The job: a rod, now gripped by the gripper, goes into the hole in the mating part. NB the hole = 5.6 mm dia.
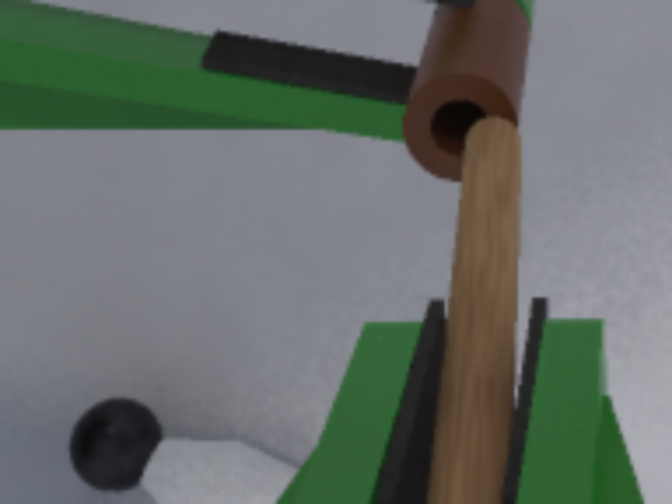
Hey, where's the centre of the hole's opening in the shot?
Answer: (460, 127)
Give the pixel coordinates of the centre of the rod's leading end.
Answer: (493, 144)
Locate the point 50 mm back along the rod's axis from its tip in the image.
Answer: (476, 400)
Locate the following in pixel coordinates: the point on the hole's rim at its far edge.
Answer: (455, 155)
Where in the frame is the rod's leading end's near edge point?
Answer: (498, 117)
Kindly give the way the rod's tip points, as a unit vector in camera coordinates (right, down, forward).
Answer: [-0.07, -0.21, 0.98]
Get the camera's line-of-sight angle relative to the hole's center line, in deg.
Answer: 21°
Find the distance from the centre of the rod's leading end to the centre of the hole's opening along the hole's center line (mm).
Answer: 1 mm
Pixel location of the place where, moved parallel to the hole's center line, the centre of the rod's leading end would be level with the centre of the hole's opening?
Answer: (494, 138)
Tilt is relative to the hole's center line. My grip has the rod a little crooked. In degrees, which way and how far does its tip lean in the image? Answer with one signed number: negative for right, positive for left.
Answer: 2°
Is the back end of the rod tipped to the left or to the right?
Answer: right
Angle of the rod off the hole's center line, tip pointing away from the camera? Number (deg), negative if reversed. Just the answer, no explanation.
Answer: +1
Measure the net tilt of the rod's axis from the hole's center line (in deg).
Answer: 2°
